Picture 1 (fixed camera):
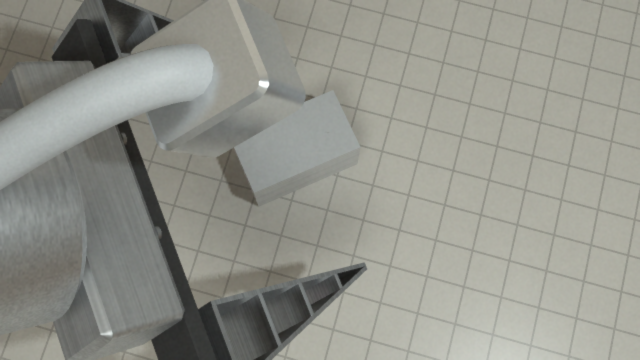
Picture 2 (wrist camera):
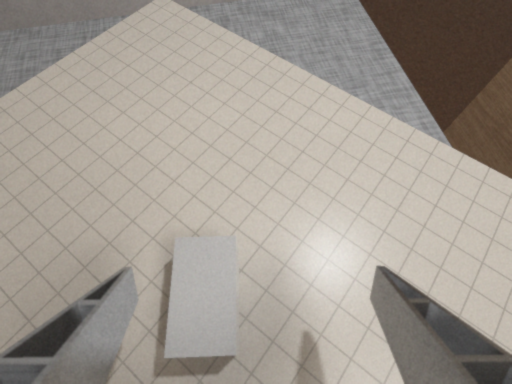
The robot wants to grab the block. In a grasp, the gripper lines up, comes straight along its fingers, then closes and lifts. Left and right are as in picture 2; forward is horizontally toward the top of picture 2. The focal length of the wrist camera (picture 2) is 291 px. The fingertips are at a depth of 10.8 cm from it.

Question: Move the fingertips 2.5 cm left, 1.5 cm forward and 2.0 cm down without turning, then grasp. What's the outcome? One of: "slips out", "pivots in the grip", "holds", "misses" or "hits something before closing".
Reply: misses

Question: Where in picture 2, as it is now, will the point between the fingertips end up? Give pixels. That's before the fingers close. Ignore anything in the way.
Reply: (199, 255)

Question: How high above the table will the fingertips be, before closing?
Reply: 3.8 cm

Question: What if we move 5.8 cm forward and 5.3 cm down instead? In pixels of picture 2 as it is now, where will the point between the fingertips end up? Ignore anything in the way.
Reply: (254, 200)

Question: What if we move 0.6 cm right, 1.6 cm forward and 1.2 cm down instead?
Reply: (269, 249)
